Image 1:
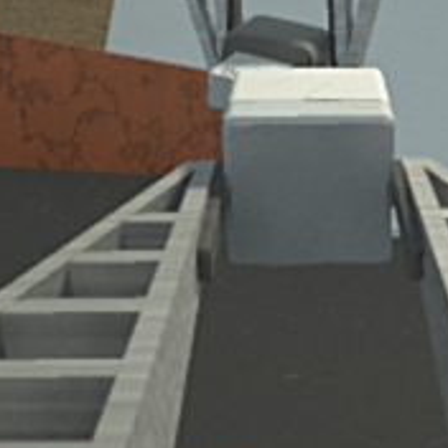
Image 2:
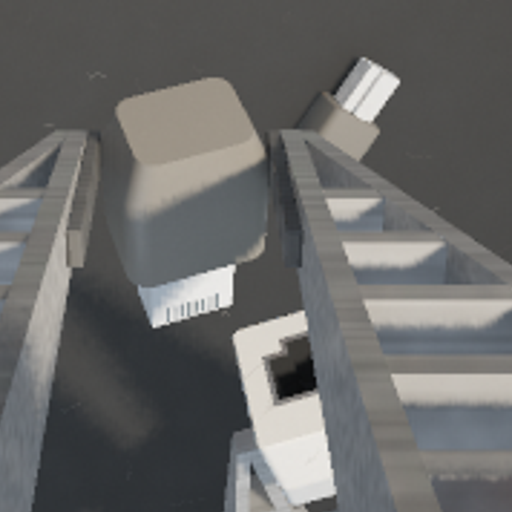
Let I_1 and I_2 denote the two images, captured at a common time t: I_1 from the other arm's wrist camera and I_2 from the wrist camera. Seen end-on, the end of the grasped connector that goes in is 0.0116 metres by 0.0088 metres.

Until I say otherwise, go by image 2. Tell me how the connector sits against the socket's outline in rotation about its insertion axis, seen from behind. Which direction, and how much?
Counterclockwise, 10 degrees

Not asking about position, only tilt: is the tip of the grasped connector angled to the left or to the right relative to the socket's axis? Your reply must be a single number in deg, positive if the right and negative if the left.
-16

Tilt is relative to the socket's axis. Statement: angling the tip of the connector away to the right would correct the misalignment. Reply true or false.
true
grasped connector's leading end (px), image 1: [237, 96]
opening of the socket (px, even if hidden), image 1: [308, 136]
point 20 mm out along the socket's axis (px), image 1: [307, 98]
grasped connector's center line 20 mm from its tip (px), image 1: [271, 67]
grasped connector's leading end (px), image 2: [184, 298]
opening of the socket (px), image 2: [311, 368]
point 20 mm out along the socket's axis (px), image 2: [284, 304]
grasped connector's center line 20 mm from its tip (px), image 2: [184, 209]
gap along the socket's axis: 26.7 mm
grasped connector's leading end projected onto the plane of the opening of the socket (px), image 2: [231, 383]
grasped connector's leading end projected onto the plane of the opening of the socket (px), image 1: [226, 146]
